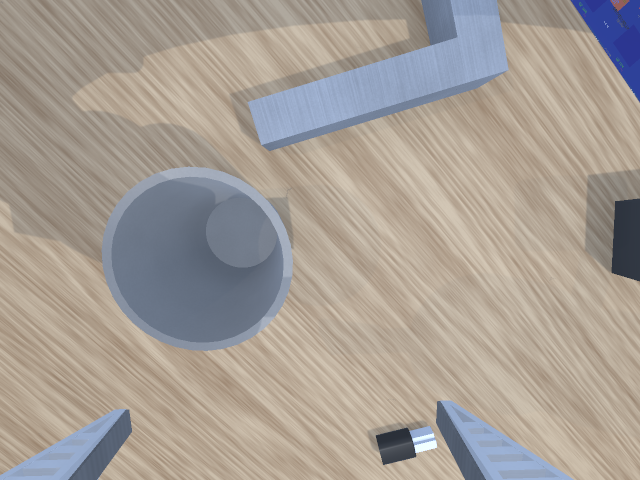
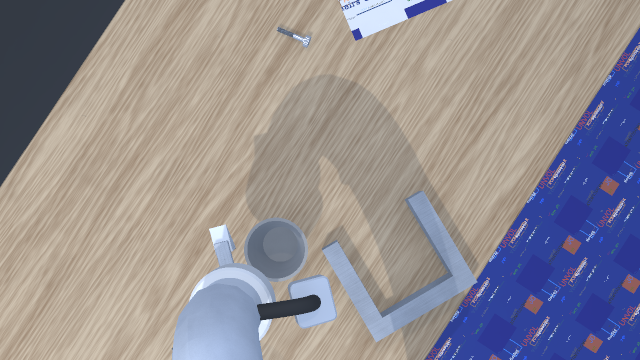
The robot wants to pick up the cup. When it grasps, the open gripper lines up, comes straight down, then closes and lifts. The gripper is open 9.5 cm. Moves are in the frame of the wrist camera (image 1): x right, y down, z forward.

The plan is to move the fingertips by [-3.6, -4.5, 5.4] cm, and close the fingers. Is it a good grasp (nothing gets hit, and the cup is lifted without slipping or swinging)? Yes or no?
Yes
